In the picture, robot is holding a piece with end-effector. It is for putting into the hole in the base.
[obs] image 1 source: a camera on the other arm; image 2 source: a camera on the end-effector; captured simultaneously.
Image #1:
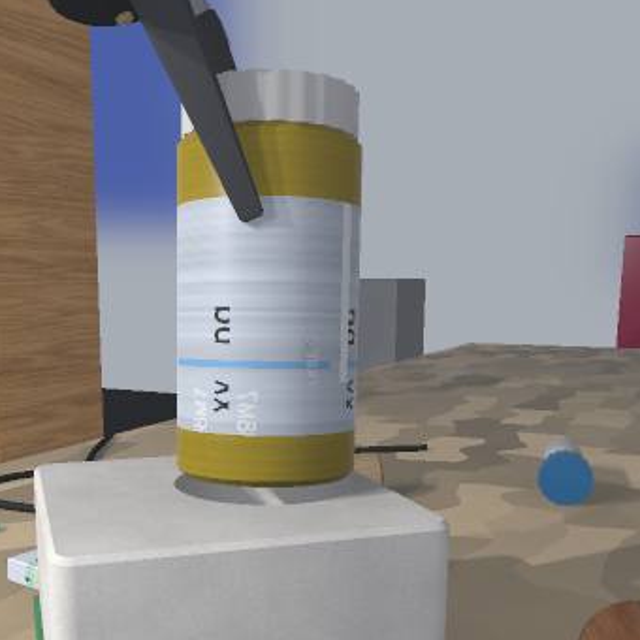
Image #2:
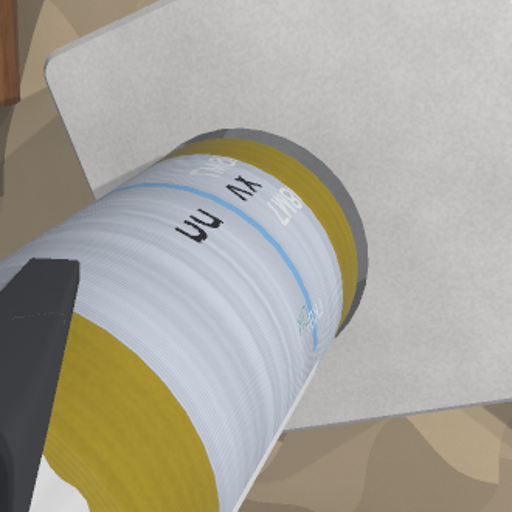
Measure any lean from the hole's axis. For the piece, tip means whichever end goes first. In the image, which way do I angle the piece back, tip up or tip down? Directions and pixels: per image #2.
Tip down
